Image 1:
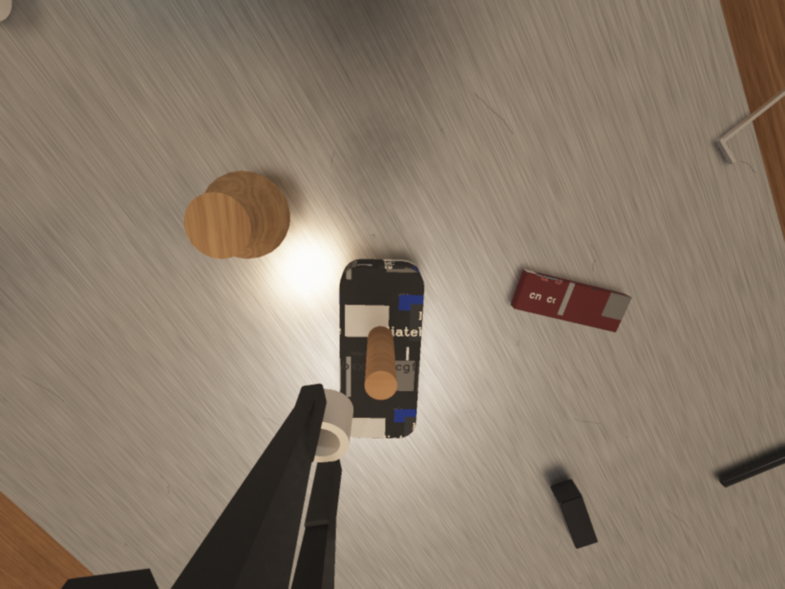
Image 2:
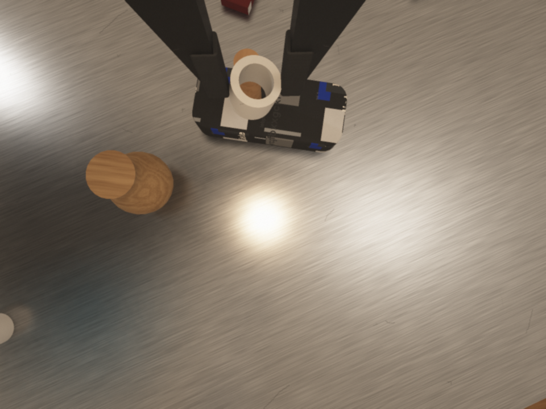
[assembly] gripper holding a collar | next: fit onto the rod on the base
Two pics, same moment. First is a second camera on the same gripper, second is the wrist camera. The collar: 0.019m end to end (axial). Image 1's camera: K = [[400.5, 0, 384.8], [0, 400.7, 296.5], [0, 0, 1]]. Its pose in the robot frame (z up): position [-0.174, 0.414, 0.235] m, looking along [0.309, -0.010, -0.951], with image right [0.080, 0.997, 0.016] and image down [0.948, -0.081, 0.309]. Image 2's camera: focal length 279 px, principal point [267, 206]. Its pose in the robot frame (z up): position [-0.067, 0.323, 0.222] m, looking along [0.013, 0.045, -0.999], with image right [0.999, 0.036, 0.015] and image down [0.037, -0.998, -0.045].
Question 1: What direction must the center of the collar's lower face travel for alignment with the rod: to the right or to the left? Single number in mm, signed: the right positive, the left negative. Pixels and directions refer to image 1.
22.7

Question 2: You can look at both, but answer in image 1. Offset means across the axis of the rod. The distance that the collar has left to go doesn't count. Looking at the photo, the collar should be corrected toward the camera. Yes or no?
Yes

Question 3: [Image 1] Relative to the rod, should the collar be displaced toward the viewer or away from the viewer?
Toward the viewer

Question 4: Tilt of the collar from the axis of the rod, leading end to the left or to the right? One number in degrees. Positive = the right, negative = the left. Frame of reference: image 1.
0.7

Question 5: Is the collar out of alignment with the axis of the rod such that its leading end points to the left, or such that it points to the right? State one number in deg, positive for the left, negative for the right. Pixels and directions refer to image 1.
-0.7

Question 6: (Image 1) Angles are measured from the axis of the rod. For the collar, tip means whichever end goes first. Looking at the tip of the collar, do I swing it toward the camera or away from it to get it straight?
Away

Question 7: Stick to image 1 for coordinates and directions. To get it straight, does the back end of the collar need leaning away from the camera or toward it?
Toward the camera
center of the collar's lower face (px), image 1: [327, 408]
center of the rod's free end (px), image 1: [380, 385]
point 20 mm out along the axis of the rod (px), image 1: [381, 411]
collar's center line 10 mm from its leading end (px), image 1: [323, 426]
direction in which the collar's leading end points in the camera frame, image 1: [0.02, -0.48, 0.88]
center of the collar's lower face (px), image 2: [250, 97]
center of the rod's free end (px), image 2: [246, 61]
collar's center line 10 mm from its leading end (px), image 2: [253, 89]
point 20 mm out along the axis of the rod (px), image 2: [244, 37]
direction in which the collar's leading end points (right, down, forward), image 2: [-0.20, -0.01, 0.98]
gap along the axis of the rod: 9.6 mm
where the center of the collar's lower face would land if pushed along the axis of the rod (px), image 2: [251, 105]
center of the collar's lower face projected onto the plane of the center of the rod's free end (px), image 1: [329, 396]
